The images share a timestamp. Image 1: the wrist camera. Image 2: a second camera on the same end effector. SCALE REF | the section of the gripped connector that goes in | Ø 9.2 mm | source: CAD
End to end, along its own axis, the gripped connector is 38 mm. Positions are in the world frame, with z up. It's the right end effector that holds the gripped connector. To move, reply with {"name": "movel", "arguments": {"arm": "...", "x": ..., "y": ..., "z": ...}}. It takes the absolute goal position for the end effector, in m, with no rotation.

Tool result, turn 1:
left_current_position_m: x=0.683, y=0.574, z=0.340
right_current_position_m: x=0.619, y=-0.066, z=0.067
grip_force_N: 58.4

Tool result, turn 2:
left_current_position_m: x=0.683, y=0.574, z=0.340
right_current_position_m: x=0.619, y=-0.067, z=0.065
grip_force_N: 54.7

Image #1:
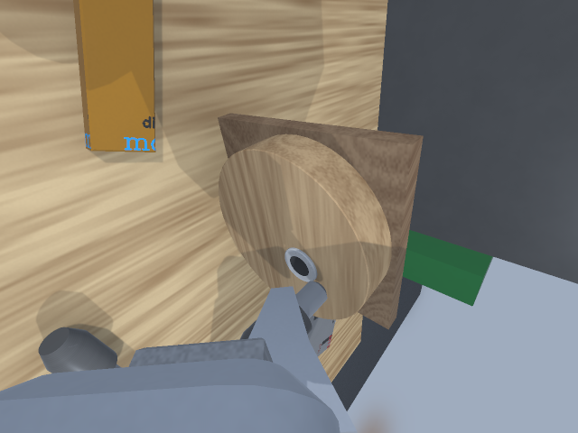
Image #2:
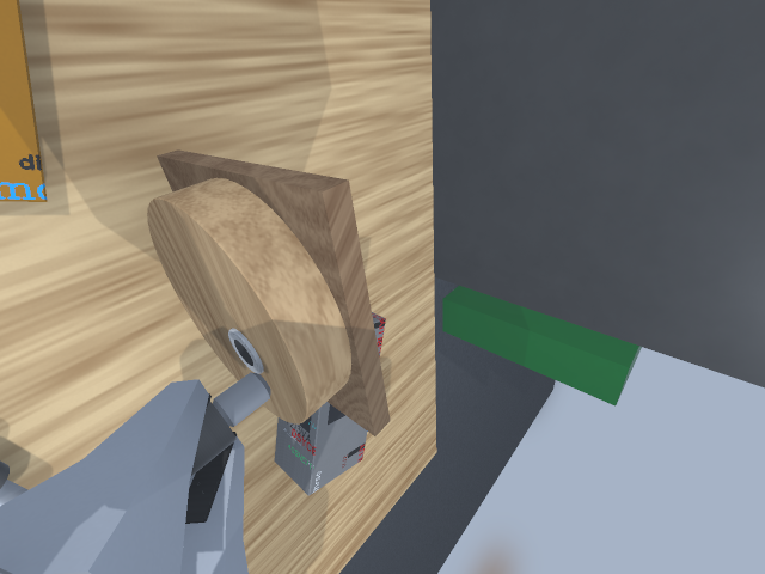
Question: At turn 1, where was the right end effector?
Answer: x=0.619, y=-0.066, z=0.067

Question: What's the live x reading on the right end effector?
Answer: 0.619

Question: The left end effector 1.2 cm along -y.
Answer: {"name": "movel", "arguments": {"arm": "left", "x": 0.683, "y": 0.562, "z": 0.340}}
